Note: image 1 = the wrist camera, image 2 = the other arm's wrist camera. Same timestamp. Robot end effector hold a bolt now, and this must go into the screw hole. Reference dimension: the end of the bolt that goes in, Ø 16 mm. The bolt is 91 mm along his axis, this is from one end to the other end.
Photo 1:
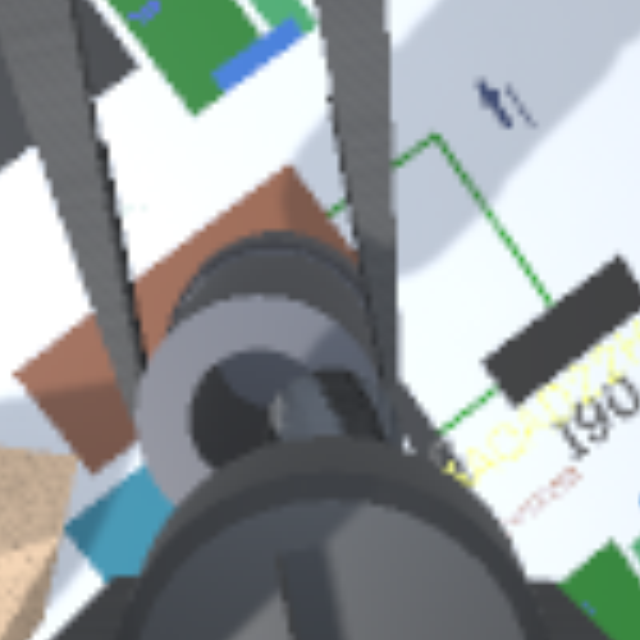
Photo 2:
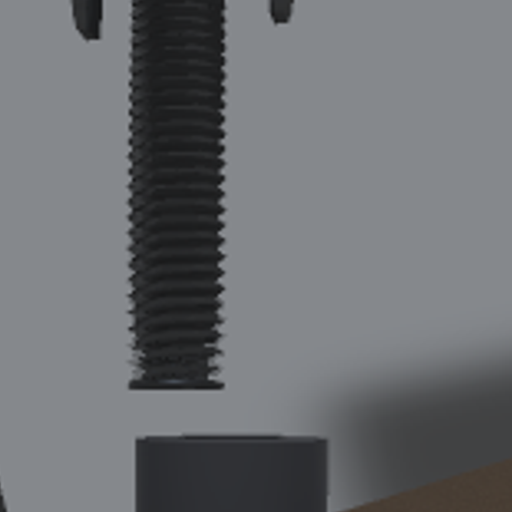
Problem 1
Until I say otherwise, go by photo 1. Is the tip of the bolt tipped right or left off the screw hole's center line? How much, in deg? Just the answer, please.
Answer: 0 degrees
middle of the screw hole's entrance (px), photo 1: (259, 419)
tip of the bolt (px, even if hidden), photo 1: (332, 431)
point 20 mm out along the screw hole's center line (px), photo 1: (251, 453)
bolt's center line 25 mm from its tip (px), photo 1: (332, 478)
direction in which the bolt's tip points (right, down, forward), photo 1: [0.00, -0.26, 0.96]
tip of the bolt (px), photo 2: (176, 389)
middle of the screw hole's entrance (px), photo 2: (231, 437)
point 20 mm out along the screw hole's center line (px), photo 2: (231, 310)
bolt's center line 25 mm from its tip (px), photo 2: (176, 234)
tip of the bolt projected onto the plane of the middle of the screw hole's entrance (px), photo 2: (176, 437)
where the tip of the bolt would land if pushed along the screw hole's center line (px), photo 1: (332, 419)
